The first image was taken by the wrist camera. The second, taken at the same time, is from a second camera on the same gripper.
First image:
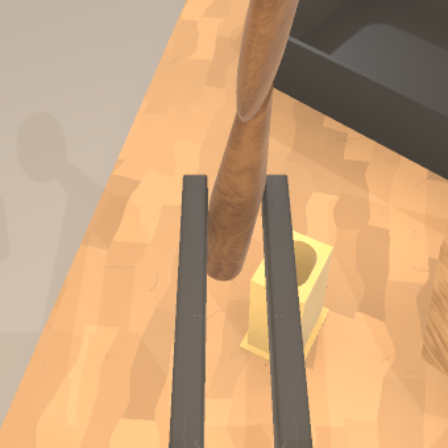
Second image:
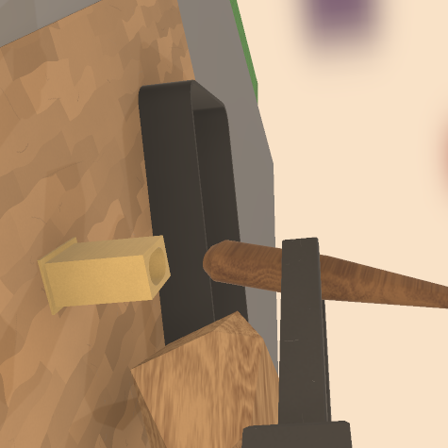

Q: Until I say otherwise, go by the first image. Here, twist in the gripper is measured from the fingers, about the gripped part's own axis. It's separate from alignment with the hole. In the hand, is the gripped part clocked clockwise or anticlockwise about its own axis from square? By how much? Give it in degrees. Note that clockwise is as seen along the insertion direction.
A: Clockwise, 18 deg

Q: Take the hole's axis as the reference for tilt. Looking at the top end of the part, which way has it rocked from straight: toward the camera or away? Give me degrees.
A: Toward the camera, 14°

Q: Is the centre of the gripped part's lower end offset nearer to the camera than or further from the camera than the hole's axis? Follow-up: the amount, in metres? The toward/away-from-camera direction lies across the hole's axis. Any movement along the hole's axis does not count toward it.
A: Nearer, 0.0193 m

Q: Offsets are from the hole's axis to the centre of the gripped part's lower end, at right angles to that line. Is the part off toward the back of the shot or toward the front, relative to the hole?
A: Toward the front

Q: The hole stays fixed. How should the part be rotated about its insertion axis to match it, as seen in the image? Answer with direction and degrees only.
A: clockwise 11 degrees

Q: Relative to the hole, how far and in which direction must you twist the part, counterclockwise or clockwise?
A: Twist it 11° clockwise.

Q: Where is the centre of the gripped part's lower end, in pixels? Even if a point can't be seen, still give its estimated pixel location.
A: (225, 257)

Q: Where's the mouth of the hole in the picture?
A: (292, 263)

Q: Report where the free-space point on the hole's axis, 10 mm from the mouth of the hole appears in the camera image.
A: (295, 242)

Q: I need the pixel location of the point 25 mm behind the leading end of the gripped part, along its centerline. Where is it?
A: (233, 216)

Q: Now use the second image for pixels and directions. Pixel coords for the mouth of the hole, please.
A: (157, 266)

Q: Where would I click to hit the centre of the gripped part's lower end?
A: (208, 258)

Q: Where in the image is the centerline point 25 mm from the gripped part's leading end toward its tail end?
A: (285, 270)

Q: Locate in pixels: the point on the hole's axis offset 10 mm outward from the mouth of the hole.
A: (183, 263)

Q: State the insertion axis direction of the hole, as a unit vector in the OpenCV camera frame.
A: [-0.99, 0.09, 0.09]

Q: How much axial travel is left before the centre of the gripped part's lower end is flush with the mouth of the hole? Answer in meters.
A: 0.0267 m

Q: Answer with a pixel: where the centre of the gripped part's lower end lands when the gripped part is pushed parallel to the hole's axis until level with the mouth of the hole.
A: (127, 265)

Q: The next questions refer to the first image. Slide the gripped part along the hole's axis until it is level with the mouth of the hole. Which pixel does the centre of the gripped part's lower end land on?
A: (224, 314)
